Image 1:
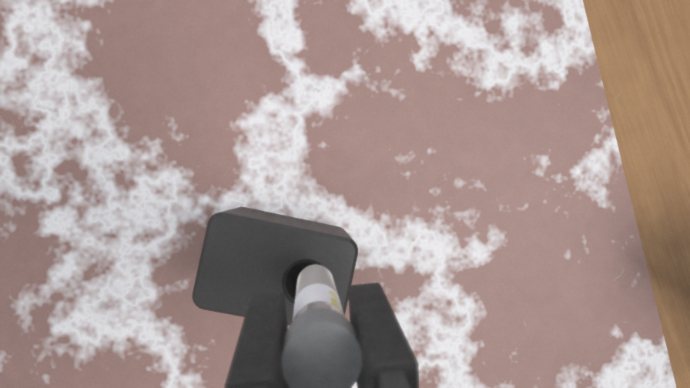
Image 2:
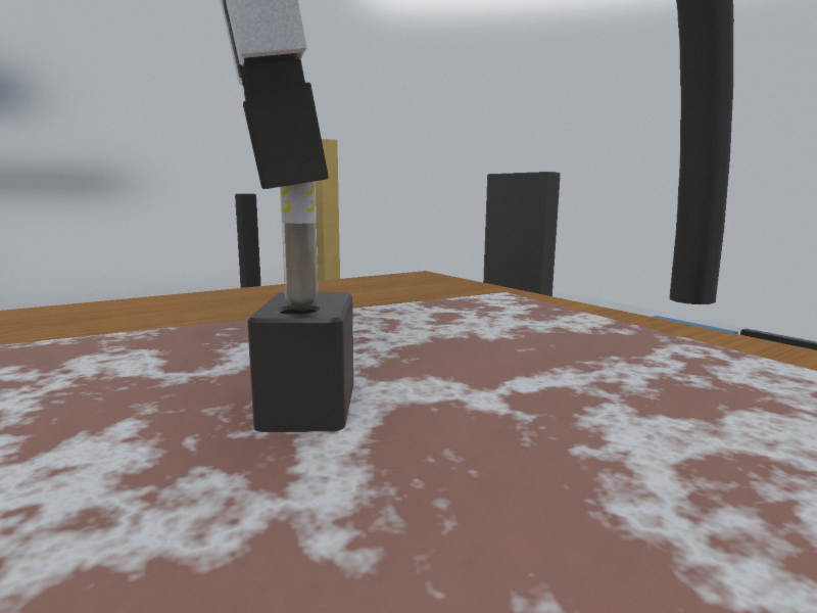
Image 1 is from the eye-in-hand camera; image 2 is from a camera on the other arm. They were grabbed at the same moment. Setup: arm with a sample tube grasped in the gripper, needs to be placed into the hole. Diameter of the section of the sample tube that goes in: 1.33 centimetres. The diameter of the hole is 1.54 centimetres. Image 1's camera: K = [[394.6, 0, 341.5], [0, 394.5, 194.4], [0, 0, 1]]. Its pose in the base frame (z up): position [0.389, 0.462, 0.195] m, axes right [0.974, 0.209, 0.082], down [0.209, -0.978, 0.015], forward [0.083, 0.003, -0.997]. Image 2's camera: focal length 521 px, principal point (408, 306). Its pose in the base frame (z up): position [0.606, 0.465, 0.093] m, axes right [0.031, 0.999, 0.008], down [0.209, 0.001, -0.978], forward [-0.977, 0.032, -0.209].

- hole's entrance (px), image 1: (306, 283)
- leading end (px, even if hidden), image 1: (315, 278)
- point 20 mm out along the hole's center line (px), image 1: (305, 297)
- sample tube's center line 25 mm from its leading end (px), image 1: (316, 296)
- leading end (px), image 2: (302, 310)
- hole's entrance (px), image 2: (297, 309)
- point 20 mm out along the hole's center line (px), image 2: (296, 261)
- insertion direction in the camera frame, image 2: [-0.01, 0.98, 0.21]
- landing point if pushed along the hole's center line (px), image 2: (302, 310)
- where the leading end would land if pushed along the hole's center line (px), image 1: (315, 278)
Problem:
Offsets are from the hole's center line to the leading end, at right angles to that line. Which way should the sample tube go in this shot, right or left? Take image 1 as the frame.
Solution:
It should go left.
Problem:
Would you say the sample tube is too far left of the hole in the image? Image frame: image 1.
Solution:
No
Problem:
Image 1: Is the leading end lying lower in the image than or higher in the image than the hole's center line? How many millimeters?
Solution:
1.6 mm higher
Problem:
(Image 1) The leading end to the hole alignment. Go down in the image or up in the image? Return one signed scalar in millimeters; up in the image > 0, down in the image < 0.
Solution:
-1.6
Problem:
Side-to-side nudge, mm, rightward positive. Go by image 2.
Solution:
-1.7 mm
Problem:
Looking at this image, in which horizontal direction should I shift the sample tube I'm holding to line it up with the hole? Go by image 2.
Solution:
To the left.
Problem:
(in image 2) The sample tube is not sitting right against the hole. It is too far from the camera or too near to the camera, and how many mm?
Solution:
Too near to the camera, by 3.4 mm.
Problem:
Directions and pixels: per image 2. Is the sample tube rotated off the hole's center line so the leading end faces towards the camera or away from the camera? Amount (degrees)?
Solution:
0°
